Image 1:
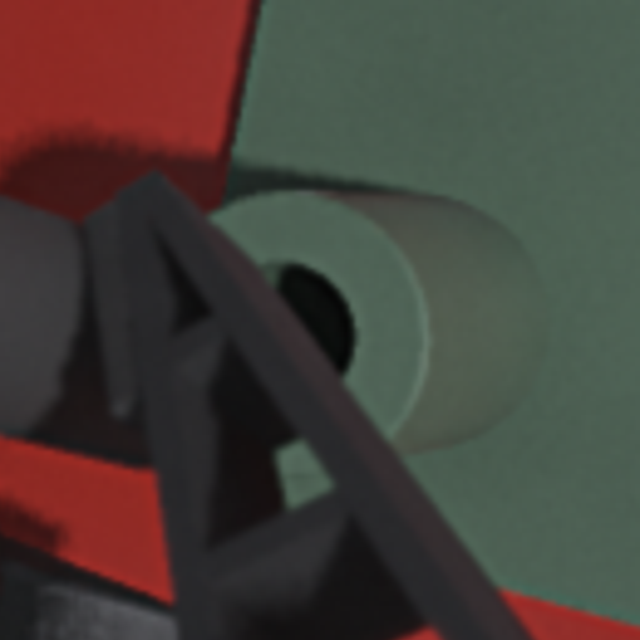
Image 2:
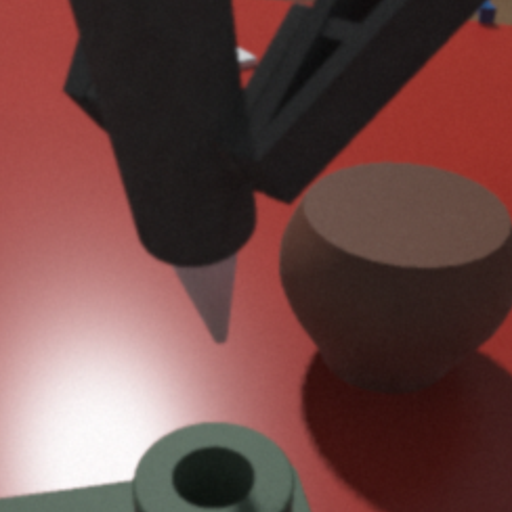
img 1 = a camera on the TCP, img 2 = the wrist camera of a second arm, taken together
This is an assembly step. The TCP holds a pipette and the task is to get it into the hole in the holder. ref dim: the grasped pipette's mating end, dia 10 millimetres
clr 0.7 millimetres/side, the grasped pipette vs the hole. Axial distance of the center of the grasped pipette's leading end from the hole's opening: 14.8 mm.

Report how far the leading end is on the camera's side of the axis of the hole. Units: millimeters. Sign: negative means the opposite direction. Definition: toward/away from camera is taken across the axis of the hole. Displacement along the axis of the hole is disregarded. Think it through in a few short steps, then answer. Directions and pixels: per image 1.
Image 1: leading end at (358,424), hole at (282,335)
Image 2: leading end at (220,338), hole at (213,476)
Let g be the gap along the axis, d the offset away from image 1's camera, and s the offset downward in image 1
s ≈ 7.2 mm
In image 1 it looks -4.3 mm out along the axis: 0.34 g + 0.94 d - 0.05 s = -4.3
In image 2 it looks 18.8 mm out along the axis: 0.67 g - 0.63 d + 0.39 s = 18.8
Solving: g = 14.9 mm, d = -9.6 mm
Answer: 9.6

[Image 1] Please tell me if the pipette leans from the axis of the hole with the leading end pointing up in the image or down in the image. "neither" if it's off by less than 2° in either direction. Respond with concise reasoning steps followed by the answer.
Leading end at (358,424)
30 mm back along its center line: (100,347)
If it were straight, that would be at (195,456)
The difference has a component of 121.1 px up in the image
At about 16.31 px/mm, that's 121.1 / 16.31 = 7.4 mm
Its rear end leans asin(7.4 / 30) = 14° that way, so its leading end points down in the image
Answer: Down

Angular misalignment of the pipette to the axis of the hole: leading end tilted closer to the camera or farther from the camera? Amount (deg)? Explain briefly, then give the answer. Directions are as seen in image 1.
Leading end at (358,424)
30 mm back along its center line: (100,347)
If it were straight, that would be at (195,456)
The difference has a component of 83.9 px farther from the camera
At about 15.31 px/mm, that's 83.9 / 15.31 = 5.5 mm
Its rear end leans asin(5.5 / 30) = 11° that way, so its leading end points closer to the camera
Answer: Closer, 11°

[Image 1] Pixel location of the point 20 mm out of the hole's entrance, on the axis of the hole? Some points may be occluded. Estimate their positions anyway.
(182,346)

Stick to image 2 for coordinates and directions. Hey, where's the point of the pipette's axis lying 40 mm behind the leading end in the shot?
(174,111)

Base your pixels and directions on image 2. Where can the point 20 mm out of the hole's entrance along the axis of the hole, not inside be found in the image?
(212,366)

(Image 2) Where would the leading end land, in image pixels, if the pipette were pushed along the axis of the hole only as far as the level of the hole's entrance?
(220,415)

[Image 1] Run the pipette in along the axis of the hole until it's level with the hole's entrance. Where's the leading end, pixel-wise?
(423,411)

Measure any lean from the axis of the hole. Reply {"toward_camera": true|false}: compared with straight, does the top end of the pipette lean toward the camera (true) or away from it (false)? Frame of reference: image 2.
{"toward_camera": true}

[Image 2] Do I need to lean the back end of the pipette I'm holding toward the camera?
No.

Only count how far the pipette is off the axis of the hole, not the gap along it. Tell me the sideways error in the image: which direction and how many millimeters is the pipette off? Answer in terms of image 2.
Right, 1.1 mm
